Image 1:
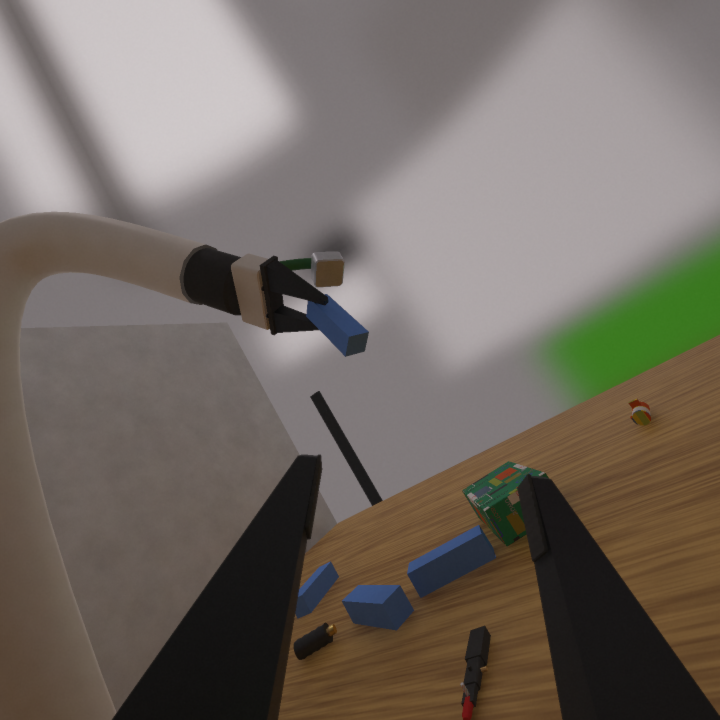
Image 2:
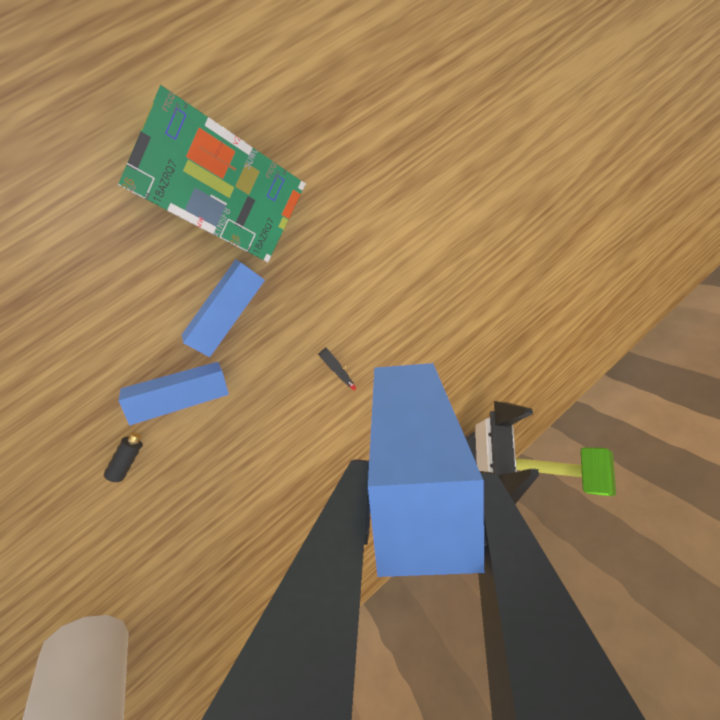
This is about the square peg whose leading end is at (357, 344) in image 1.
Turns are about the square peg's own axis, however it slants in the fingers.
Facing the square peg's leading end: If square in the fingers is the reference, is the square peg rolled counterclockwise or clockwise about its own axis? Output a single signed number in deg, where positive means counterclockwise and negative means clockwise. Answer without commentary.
-10
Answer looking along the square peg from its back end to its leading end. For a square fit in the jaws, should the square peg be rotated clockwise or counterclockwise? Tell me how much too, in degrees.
Clockwise, 10 degrees
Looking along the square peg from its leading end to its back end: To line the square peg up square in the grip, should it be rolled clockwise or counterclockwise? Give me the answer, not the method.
Counterclockwise
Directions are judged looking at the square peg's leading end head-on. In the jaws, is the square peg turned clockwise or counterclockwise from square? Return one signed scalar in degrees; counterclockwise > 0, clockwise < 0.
-10
